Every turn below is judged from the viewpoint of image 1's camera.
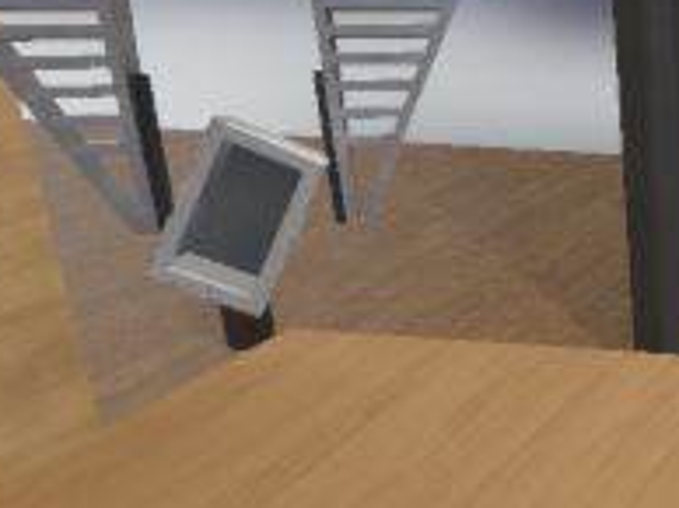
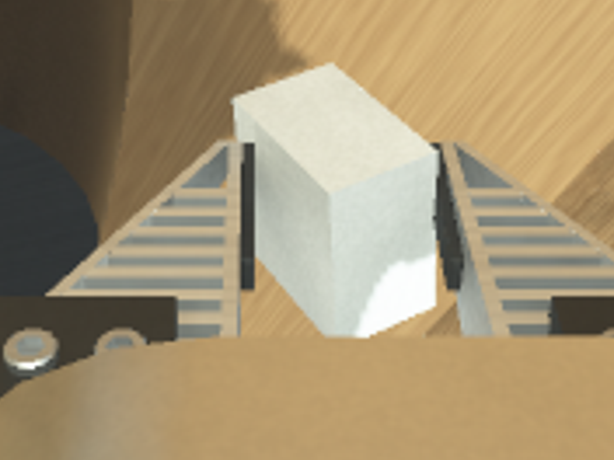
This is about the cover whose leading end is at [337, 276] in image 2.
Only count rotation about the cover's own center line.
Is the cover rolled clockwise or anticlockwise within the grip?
clockwise
